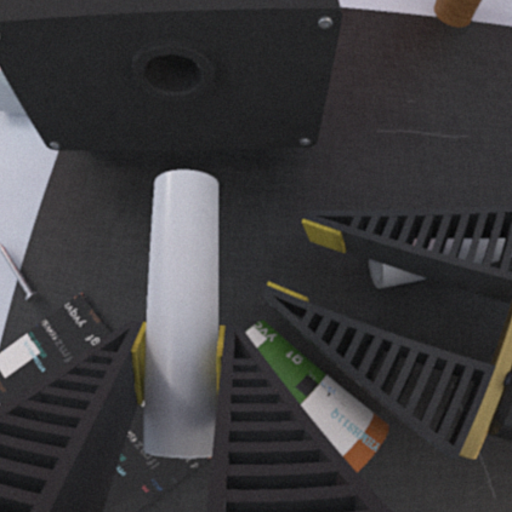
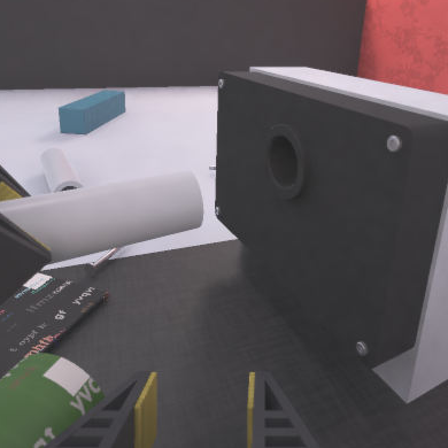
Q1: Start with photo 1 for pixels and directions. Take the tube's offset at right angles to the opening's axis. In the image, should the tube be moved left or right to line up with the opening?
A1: Left

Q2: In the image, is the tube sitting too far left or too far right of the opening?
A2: Right

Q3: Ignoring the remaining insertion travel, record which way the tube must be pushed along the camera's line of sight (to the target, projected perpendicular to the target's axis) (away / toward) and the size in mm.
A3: Toward, 4.8 mm

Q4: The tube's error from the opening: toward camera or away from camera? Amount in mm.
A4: Away from camera, 4.8 mm.

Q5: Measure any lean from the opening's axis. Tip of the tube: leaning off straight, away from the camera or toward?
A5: Toward

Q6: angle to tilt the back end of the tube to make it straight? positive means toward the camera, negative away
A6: +2°
